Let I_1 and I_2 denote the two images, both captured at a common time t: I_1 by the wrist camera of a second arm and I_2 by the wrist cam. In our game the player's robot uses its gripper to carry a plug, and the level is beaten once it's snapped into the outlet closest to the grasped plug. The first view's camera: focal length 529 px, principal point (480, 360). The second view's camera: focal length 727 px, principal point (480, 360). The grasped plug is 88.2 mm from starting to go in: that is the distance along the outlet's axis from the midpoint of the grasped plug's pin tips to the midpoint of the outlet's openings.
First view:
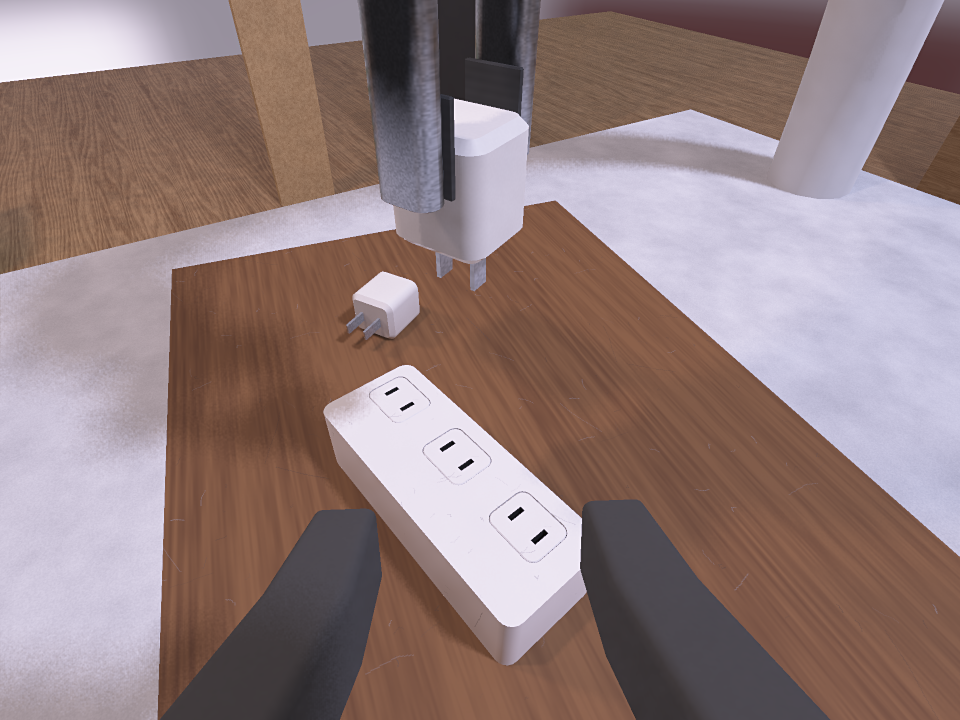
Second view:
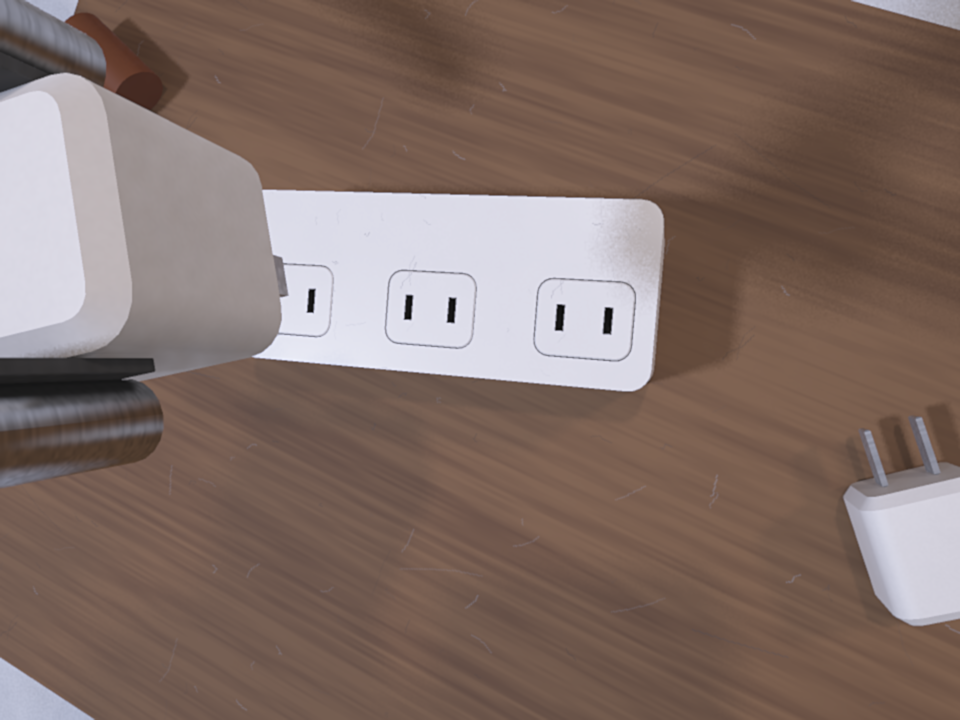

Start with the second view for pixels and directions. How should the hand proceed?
Roll the plug 16° clockwise, as seen from its rear end. Shift the plug 2.6 mm up in the image and 1.1 mm towards the camera. Then slide it straight in.
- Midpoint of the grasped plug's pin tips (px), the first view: (461, 279)
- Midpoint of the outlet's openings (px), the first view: (456, 455)
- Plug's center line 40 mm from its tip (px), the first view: (457, 152)
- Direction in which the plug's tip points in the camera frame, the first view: [0.00, 0.73, 0.68]
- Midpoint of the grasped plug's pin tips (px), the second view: (248, 286)
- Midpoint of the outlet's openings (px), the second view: (429, 308)
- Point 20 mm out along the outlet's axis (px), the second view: (404, 303)
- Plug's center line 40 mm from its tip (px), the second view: (43, 244)
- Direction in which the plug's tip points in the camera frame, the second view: [0.25, 0.02, 0.97]
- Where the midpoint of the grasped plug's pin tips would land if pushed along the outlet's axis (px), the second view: (424, 317)
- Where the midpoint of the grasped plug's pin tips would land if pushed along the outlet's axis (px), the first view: (463, 454)

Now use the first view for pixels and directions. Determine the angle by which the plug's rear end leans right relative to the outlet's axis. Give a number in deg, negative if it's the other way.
-1
